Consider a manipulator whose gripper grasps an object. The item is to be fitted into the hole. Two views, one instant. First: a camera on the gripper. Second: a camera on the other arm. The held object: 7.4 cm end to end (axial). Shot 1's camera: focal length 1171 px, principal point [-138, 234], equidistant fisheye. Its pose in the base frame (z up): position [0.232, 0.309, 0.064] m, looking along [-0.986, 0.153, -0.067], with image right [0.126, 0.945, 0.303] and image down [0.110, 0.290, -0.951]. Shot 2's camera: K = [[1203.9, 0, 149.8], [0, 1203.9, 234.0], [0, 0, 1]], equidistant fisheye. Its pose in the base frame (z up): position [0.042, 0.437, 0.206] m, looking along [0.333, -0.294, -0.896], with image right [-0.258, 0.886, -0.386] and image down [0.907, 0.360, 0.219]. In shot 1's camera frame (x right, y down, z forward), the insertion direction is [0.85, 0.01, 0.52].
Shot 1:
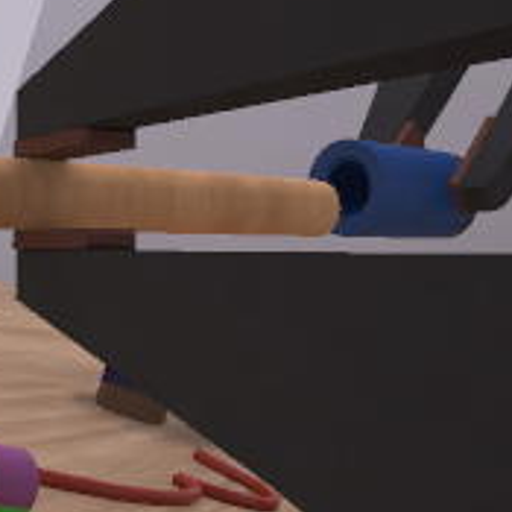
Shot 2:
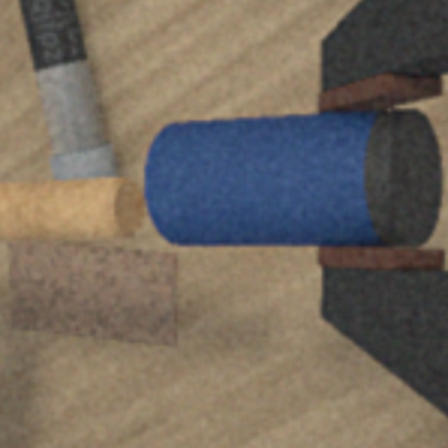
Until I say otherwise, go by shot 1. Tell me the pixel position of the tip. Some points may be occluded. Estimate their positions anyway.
[320, 208]
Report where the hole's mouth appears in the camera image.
[345, 187]
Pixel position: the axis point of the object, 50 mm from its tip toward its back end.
[52, 195]
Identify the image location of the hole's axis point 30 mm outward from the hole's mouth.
[211, 177]
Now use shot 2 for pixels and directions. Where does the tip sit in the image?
[129, 208]
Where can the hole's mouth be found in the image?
[180, 183]
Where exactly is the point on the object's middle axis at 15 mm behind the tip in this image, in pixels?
[36, 211]
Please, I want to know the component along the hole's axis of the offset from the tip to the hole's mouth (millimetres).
10 mm
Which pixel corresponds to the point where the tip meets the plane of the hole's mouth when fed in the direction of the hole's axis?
[196, 207]
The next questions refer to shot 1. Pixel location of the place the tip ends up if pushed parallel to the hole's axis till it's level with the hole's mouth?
[359, 210]
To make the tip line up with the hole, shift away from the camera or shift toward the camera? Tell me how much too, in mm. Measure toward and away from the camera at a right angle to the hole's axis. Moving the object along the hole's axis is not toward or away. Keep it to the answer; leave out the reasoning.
away, 3 mm
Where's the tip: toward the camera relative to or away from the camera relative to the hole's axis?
toward
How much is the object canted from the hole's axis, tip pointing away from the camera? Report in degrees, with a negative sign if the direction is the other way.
+0.8
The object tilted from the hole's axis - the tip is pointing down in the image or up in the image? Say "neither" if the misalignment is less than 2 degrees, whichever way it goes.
neither
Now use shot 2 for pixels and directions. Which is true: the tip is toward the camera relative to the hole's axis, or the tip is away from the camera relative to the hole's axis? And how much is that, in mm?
away, 3 mm
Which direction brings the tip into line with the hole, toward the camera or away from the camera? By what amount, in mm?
toward, 3 mm
